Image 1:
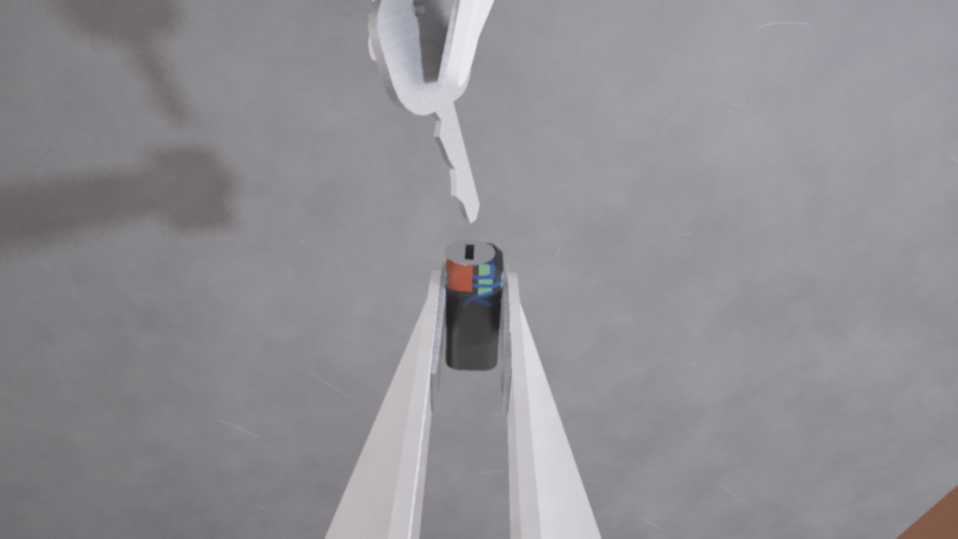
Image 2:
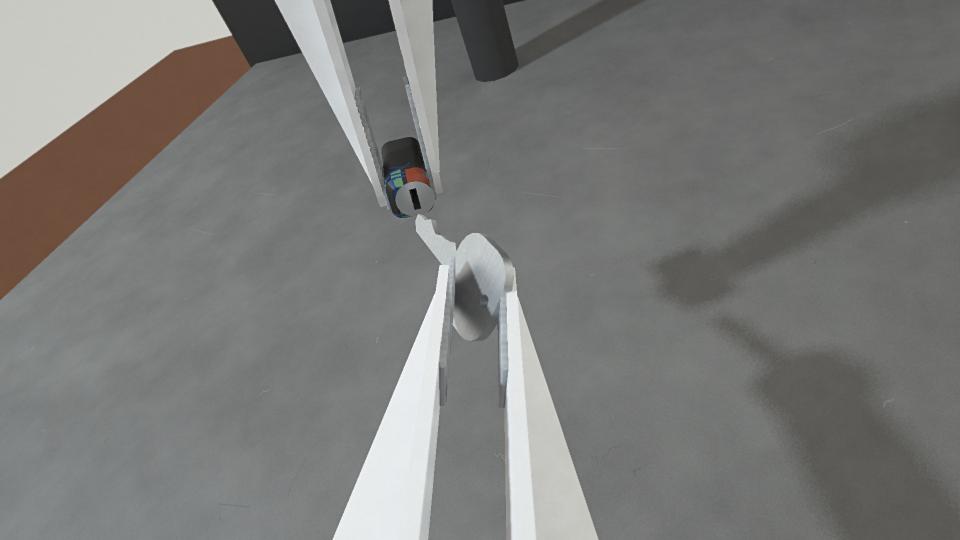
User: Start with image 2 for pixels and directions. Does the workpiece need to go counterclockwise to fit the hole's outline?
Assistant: Yes
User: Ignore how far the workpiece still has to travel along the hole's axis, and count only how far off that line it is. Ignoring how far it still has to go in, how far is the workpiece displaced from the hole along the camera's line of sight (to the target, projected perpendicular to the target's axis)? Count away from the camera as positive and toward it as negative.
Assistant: +3.0 mm
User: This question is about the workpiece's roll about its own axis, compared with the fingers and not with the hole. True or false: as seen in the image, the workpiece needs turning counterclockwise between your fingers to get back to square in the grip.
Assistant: True
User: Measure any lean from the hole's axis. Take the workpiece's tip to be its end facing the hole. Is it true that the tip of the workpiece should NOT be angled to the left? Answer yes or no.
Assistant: yes
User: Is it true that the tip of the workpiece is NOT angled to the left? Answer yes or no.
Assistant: no
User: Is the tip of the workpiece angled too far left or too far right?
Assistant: Too far left
